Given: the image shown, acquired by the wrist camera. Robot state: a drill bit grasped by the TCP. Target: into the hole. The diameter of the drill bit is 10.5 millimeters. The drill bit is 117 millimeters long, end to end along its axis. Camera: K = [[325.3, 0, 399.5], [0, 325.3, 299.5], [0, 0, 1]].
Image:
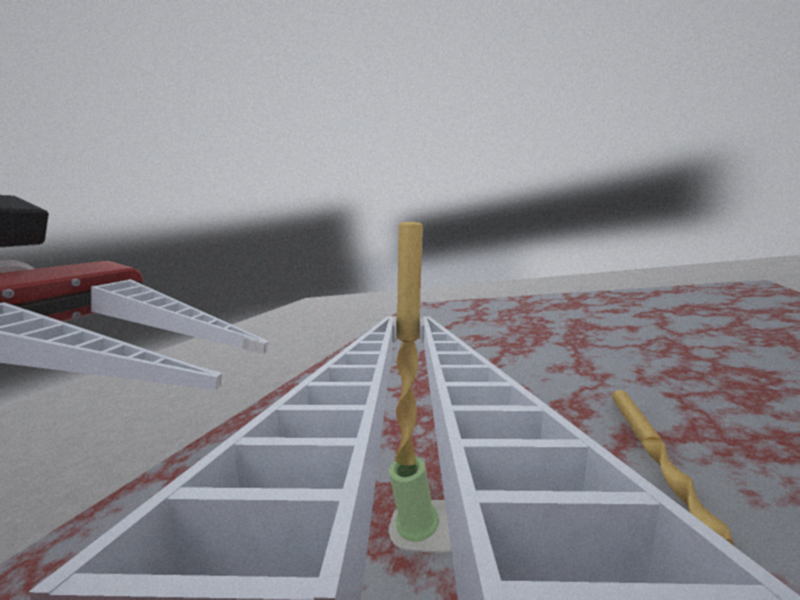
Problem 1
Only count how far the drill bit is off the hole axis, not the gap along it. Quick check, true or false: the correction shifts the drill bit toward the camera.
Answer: True
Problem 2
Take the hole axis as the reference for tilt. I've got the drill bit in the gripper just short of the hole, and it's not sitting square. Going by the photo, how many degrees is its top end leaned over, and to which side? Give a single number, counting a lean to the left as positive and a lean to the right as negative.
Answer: -11°
